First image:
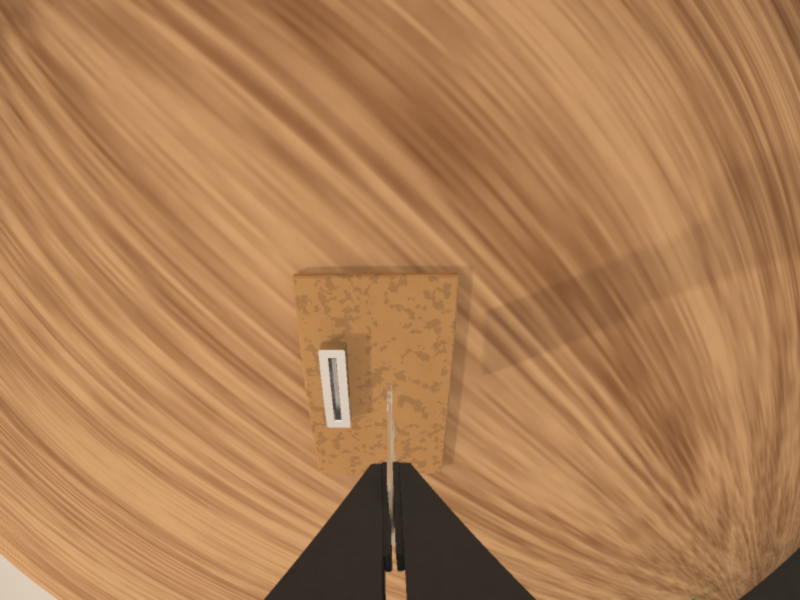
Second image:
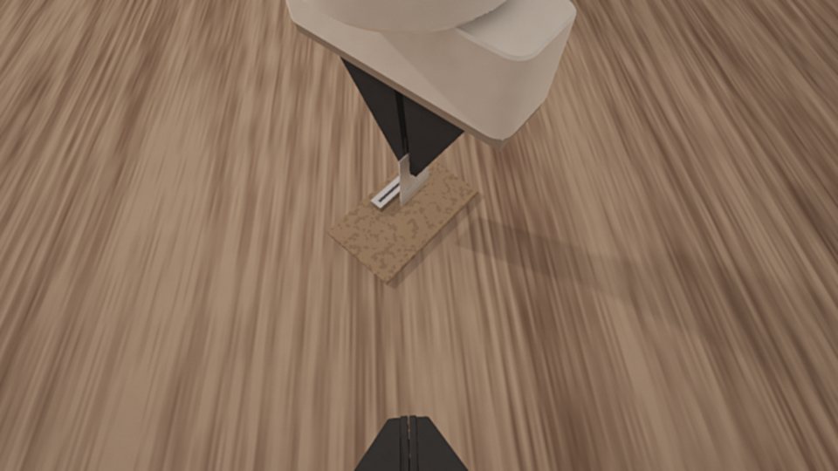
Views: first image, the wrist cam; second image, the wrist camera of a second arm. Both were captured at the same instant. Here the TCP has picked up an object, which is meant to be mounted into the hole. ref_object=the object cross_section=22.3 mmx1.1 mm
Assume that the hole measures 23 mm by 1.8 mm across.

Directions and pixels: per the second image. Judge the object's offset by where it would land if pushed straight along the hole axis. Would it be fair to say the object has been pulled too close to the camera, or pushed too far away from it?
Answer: pulled
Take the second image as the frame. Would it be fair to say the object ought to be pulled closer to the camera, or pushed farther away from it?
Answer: pushed
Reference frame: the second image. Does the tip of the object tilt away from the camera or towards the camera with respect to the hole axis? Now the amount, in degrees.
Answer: 1.5° towards
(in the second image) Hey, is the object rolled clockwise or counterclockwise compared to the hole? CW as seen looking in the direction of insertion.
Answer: counterclockwise
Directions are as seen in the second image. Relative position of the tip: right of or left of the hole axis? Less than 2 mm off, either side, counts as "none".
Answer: right
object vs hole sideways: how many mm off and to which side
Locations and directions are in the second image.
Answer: 11.7 mm, right
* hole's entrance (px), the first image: (335, 391)
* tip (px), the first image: (391, 416)
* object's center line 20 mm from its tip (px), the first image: (391, 467)
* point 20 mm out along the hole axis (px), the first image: (326, 435)
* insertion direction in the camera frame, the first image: [-0.03, -0.37, 0.93]
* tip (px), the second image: (414, 193)
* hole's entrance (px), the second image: (393, 188)
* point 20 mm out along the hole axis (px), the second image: (391, 166)
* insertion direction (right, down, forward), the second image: [0.00, 0.48, 0.88]
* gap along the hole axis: 11.6 mm
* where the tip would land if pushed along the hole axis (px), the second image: (414, 205)
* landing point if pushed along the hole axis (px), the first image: (390, 391)
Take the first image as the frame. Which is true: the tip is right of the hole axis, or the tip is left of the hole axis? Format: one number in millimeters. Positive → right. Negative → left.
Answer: +16.7
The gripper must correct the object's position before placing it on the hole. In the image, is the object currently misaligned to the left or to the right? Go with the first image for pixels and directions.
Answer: To the right
